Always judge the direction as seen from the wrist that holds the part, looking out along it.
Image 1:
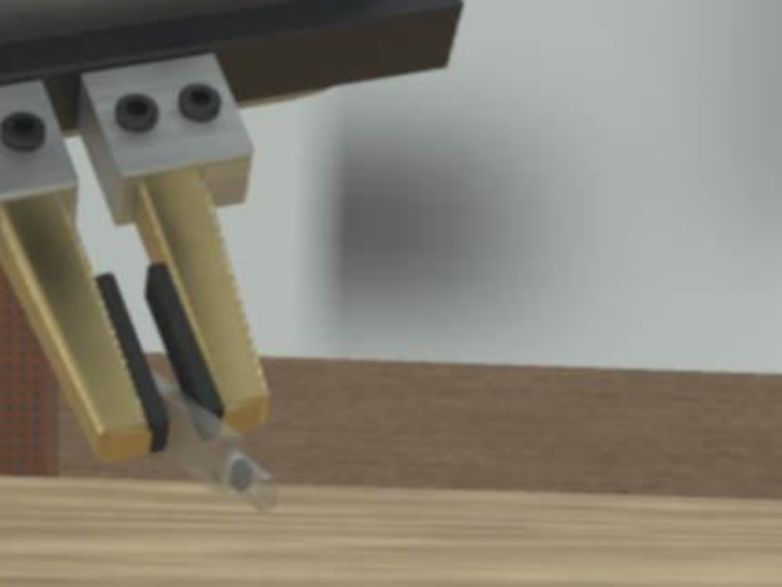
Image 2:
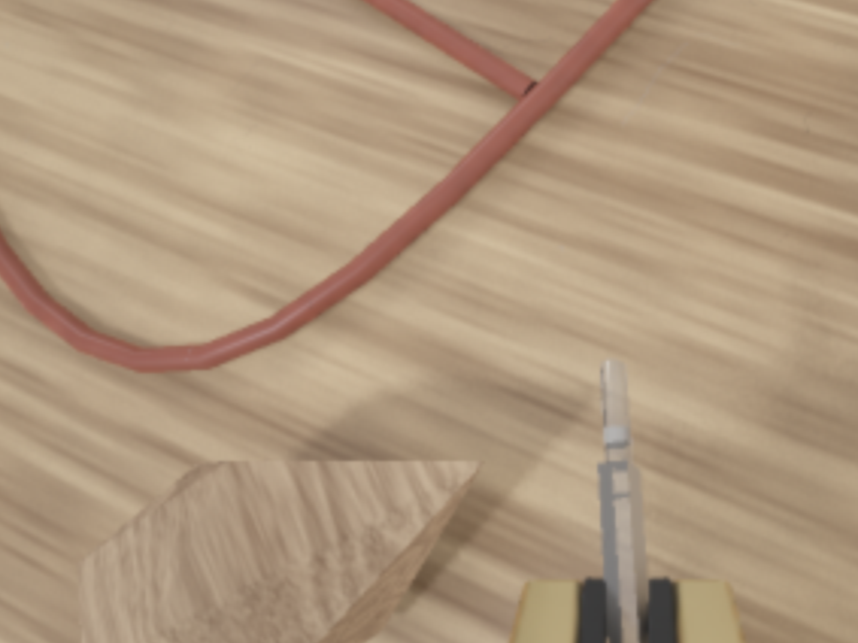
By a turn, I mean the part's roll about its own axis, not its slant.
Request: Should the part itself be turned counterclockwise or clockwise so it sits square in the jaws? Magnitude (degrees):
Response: clockwise, 13°
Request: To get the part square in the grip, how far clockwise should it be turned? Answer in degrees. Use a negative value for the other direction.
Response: 13
